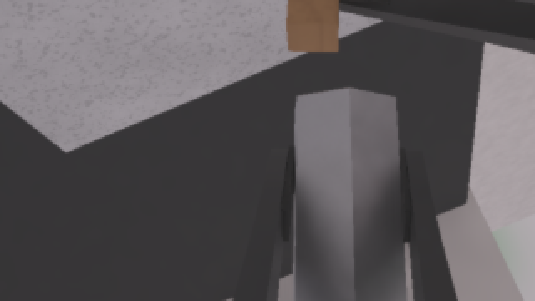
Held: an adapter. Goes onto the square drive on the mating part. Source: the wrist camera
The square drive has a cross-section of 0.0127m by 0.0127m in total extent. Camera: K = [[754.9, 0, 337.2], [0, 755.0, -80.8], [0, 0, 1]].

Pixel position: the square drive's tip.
(312, 38)
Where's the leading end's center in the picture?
(343, 104)
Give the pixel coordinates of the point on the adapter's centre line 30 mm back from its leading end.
(347, 245)
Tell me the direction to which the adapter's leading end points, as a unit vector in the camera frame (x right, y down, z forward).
[-0.02, -0.86, 0.51]
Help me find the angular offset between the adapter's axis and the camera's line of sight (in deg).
73°
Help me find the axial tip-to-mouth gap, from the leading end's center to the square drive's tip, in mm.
17.1 mm
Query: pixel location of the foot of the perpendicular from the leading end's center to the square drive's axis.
(310, 102)
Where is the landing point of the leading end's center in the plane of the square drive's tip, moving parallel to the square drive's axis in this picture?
(344, 40)
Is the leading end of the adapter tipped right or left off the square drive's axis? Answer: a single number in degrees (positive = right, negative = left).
-2
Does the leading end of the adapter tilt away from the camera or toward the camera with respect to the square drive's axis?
toward
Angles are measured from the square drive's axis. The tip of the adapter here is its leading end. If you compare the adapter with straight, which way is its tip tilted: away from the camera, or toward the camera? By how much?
Toward the camera, 10 degrees
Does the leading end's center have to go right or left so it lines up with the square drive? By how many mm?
left, 7.7 mm
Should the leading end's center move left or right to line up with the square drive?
left
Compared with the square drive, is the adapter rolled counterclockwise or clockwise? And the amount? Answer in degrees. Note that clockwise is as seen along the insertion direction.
clockwise, 5°
